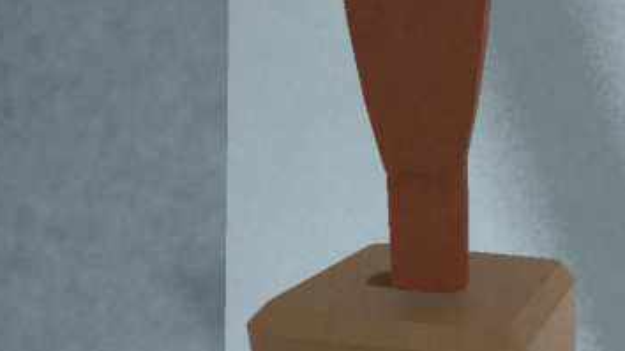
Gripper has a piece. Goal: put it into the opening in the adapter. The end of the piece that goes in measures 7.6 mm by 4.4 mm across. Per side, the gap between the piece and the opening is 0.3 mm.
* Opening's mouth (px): (404, 280)
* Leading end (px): (430, 285)
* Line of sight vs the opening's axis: 70.9 degrees
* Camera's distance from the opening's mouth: 8.3 cm
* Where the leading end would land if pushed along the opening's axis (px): (431, 296)
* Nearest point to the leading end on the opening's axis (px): (403, 269)
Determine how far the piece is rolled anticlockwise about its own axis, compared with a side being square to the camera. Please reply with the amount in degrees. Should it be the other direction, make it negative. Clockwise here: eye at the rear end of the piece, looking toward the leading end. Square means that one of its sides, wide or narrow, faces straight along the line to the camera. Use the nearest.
-7.4
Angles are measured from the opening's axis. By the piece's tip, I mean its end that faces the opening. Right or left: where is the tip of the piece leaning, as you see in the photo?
left
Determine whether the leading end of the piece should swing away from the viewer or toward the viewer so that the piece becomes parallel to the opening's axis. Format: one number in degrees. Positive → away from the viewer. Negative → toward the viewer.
-1.2
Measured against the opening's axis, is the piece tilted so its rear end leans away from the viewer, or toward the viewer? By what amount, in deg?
1.2 degrees toward
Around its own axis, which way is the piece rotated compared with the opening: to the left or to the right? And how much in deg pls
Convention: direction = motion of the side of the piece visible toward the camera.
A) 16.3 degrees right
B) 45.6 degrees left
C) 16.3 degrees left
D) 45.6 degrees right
A
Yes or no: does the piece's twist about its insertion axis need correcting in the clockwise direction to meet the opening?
Yes
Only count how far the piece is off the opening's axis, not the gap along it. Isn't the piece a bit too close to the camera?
Yes
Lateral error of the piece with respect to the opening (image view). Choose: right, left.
Right
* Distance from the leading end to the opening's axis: 0.62 cm
